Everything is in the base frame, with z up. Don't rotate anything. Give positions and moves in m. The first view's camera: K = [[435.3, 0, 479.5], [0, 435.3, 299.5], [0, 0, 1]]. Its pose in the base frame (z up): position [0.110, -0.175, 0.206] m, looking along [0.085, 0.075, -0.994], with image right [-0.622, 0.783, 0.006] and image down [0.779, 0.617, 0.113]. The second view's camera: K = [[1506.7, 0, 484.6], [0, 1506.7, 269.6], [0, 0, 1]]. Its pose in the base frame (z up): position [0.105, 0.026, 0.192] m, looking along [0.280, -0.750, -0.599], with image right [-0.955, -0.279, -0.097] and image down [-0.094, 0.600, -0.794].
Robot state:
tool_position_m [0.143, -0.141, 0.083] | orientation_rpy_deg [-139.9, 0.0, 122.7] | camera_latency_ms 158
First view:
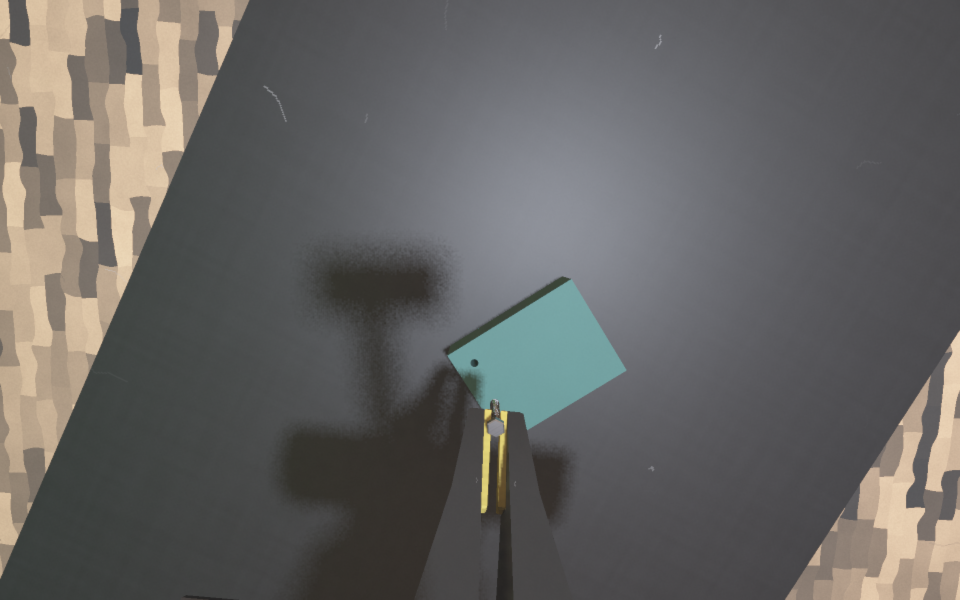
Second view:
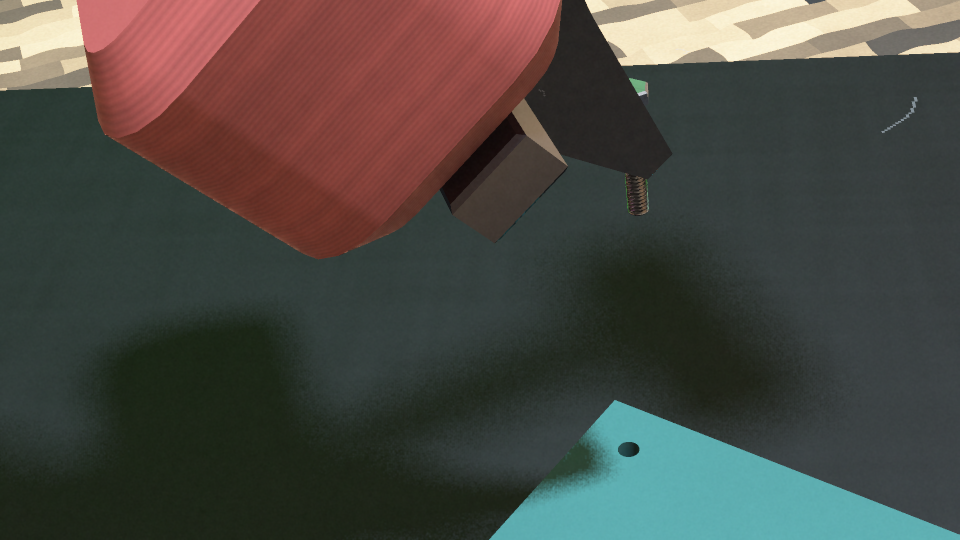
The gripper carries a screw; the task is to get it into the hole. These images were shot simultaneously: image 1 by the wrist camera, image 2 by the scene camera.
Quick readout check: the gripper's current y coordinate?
-0.141 m

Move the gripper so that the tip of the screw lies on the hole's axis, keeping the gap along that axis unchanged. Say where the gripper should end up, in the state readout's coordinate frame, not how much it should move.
[0.148, -0.146, 0.083]
